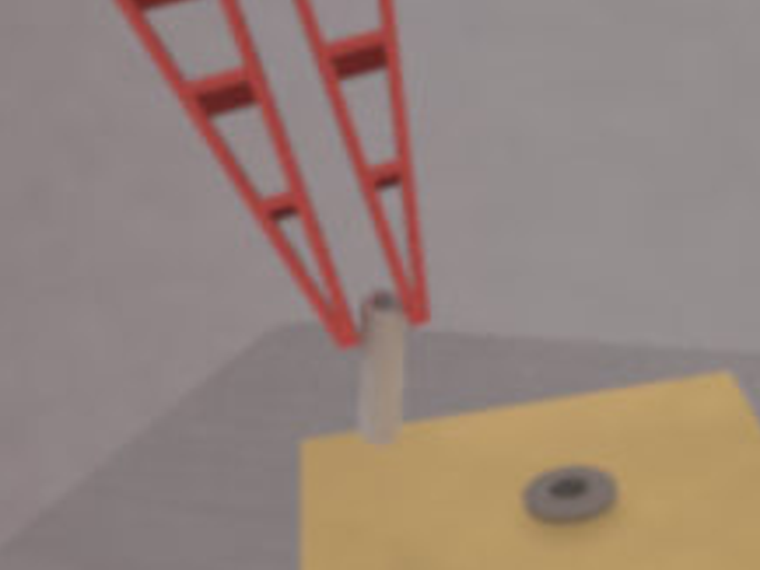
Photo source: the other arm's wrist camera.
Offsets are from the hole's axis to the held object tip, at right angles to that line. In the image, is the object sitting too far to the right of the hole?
No

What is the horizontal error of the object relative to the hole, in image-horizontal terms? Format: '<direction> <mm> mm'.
left 30.8 mm

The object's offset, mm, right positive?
-30.8 mm

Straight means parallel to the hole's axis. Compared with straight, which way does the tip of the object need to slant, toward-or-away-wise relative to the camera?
Toward the camera

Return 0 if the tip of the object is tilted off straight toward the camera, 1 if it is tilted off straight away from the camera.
1

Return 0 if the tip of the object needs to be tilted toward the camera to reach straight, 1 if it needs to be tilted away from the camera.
0

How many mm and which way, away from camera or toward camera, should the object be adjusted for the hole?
8.6 mm toward the camera.

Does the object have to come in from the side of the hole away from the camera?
Yes

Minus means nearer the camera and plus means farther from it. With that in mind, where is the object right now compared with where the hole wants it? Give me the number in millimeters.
+8.6 mm

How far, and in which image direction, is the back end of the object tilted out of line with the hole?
11° to the right

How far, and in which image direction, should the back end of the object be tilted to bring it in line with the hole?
11° to the left

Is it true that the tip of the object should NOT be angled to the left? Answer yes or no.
yes
